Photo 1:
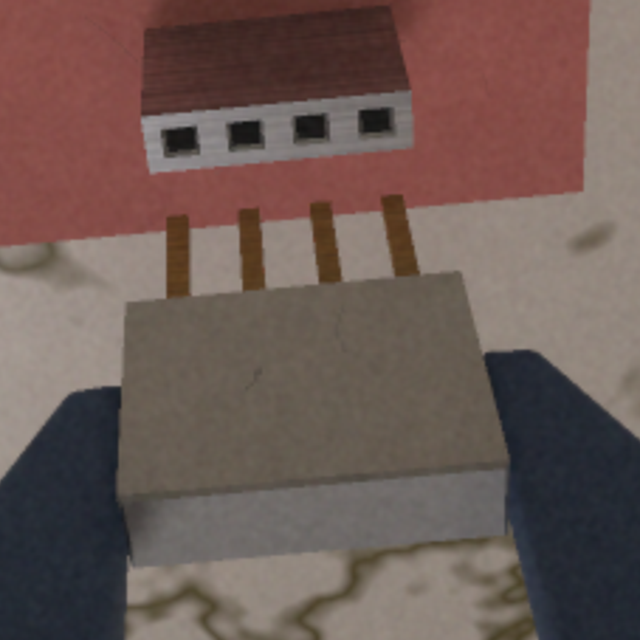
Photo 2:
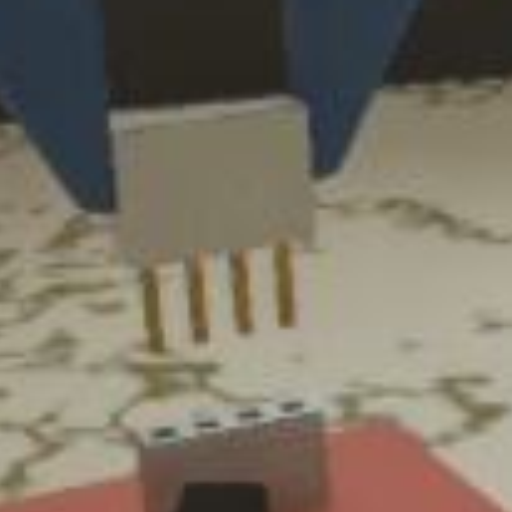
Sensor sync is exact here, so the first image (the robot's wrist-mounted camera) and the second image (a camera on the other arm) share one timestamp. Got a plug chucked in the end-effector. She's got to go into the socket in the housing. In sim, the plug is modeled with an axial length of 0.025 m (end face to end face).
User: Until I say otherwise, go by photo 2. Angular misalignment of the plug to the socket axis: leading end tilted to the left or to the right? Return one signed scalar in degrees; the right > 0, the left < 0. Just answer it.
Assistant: 0
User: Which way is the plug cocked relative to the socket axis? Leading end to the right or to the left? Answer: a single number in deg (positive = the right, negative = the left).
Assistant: 0
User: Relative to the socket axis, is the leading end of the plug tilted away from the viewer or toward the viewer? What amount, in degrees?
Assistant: 0 deg
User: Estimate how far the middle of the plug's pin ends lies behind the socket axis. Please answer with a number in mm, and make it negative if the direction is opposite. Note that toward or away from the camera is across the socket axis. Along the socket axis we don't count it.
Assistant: -0.2
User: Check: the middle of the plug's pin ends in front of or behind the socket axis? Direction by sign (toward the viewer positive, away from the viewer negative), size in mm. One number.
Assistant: +0.2
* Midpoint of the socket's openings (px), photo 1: x=278, y=132
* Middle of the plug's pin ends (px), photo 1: x=284, y=213
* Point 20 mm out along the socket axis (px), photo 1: x=298, y=323
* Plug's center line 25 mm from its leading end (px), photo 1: x=316, y=517
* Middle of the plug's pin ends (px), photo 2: x=222, y=337
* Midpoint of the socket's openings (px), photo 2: x=228, y=419
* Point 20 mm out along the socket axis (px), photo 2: x=212, y=247
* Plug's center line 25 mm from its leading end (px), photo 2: x=202, y=114
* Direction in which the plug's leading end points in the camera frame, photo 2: [0.04, 0.92, 0.40]
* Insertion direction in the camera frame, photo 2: [0.04, 0.92, 0.40]
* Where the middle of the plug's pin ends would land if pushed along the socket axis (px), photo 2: x=230, y=419
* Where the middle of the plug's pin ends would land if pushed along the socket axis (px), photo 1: x=276, y=129
